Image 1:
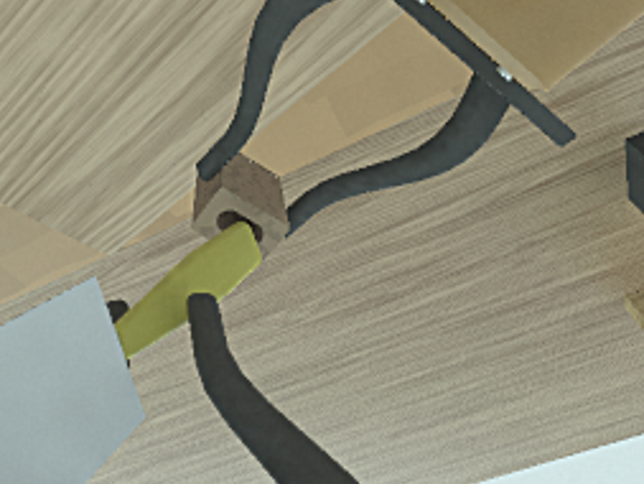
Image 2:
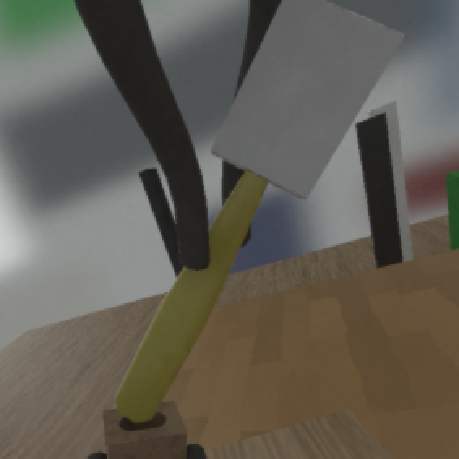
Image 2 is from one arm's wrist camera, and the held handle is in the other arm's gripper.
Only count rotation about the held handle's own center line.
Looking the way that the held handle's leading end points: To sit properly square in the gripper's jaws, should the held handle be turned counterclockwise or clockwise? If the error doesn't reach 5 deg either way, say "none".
clockwise

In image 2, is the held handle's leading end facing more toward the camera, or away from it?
away
